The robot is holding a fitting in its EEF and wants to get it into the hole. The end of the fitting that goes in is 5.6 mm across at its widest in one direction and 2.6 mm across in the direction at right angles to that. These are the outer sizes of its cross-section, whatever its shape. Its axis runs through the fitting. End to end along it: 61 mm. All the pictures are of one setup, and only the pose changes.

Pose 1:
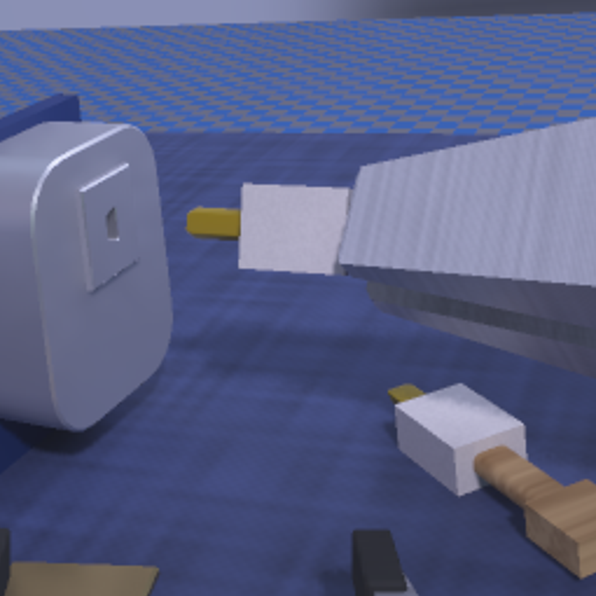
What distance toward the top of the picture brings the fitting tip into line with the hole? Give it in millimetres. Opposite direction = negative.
-1.7

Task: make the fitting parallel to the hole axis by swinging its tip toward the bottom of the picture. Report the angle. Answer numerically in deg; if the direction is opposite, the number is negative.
-1

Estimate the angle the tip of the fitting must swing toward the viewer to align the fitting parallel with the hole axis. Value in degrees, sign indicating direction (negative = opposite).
-9
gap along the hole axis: 16.5 mm

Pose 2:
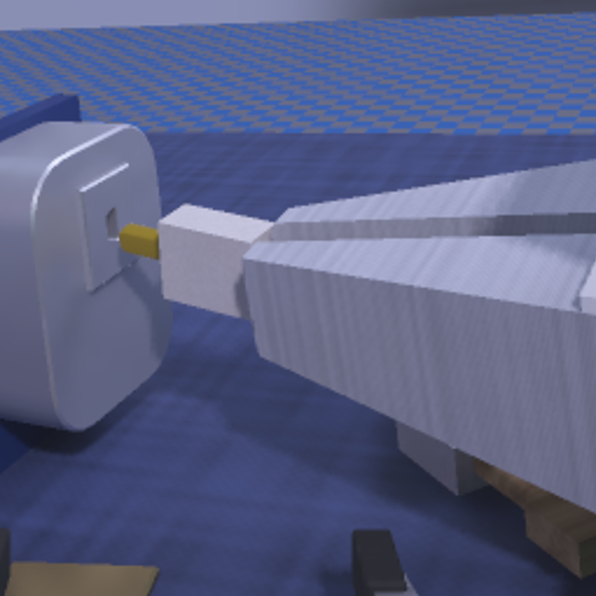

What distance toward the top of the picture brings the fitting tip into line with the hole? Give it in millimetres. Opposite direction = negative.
2.2

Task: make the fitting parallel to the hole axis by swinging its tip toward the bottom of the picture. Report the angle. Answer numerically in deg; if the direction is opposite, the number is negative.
6

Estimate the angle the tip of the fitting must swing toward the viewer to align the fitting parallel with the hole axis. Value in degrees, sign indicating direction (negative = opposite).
2

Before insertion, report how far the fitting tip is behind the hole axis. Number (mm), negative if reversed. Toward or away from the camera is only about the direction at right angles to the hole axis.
-2.6
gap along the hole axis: 4.3 mm
